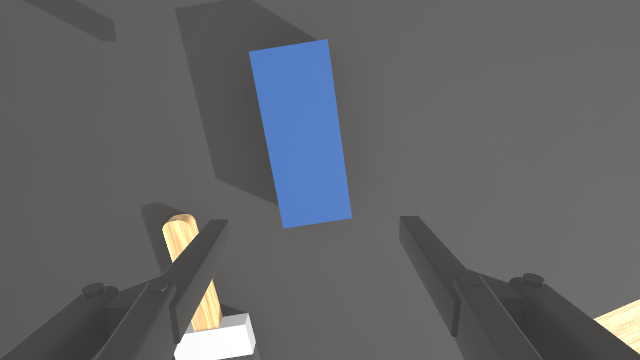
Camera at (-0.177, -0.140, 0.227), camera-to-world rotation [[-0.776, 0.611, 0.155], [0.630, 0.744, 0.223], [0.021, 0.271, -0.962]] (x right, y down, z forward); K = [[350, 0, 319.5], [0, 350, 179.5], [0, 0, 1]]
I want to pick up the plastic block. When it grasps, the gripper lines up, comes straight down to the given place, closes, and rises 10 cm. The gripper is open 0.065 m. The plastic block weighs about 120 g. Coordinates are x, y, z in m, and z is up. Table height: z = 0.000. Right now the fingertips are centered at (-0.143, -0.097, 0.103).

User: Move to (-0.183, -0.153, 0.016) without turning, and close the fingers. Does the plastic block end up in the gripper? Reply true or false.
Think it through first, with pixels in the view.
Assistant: Open fingertips: (249, 56) and (364, 55)
Their height above the table: 0.016 m
Way in: clear.
The fingers overlap it by 0.016 m from their tips.
Width at the pads: 0.041 m
Once gripped, the pads press on it head-on.
Weight: about 120 g
Center of mass: (304, 136), 0.047 m horizontally from the middle of where it's gripped
The pads can hold that.
Answer: true
